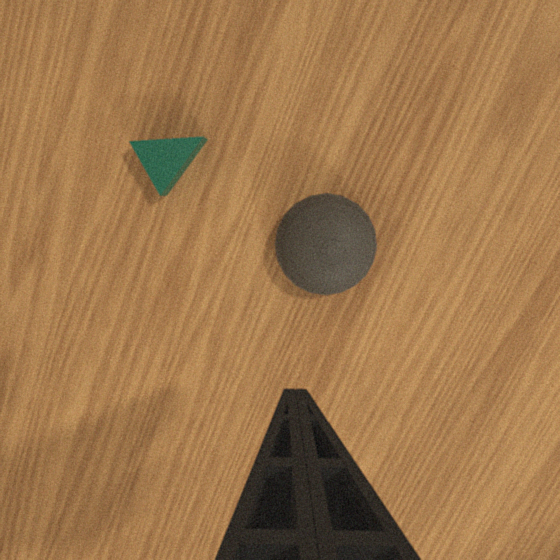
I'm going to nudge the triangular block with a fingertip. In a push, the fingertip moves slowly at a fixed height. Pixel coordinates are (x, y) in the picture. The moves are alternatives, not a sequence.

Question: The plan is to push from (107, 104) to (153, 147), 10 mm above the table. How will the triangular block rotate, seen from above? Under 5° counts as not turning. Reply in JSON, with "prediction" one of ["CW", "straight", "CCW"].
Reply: {"prediction": "CCW"}

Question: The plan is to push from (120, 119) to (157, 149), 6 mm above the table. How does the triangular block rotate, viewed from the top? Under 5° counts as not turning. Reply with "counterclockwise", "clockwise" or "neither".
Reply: counterclockwise

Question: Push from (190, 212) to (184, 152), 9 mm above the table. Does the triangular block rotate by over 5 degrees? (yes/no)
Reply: yes

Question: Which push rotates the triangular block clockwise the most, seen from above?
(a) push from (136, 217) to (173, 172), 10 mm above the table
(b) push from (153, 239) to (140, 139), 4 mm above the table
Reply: (b)

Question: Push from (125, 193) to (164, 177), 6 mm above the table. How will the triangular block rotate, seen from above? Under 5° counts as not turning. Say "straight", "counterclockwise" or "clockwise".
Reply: counterclockwise

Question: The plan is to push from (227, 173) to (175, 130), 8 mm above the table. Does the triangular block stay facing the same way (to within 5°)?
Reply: No.
